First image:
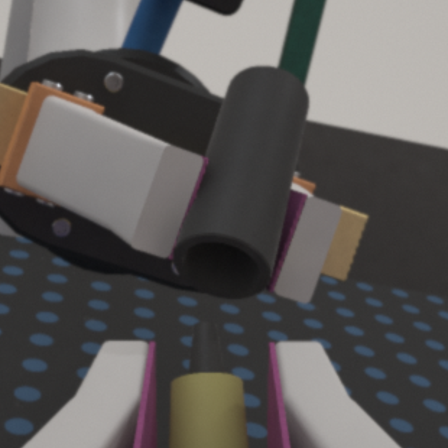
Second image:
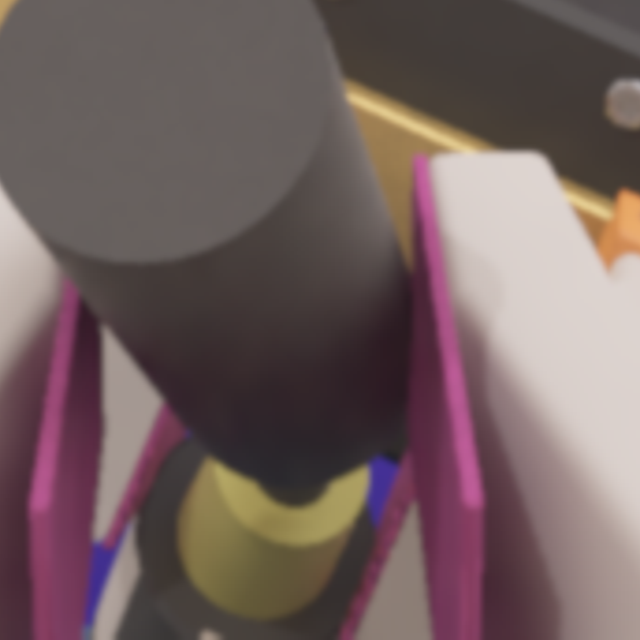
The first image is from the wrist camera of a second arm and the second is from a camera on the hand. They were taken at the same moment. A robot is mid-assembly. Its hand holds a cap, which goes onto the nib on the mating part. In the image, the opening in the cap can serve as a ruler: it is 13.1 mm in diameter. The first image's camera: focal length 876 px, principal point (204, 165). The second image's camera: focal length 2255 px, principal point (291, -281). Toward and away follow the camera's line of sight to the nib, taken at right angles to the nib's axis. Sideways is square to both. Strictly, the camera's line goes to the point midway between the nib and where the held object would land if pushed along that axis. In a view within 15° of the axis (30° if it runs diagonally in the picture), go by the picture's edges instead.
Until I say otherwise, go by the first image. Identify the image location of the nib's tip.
(204, 325)

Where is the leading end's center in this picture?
(221, 268)

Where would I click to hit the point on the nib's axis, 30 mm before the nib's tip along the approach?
(199, 161)

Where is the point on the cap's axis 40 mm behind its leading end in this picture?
(264, 113)

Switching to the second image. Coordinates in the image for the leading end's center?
(297, 352)

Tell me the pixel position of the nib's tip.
(318, 414)

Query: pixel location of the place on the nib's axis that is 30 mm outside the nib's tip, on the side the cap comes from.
(421, 208)

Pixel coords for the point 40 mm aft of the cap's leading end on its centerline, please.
(171, 120)

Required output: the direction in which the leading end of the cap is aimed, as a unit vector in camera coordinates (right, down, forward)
[0.15, 0.51, 0.84]

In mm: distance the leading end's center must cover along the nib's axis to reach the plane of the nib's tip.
10.4 mm

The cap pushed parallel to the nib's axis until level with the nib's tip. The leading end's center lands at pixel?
(268, 416)

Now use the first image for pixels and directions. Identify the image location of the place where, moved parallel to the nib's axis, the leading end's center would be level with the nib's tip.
(223, 328)

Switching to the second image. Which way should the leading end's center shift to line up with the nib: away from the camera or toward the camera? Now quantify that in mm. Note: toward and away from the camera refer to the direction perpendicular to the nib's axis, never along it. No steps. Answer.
away, 1.8 mm

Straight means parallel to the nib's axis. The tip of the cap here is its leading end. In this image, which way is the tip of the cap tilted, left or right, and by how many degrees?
Right, 14 degrees

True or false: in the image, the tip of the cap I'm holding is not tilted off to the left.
True

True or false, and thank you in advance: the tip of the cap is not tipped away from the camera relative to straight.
False

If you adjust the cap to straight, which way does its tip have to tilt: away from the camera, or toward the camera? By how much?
Toward the camera, 16 degrees
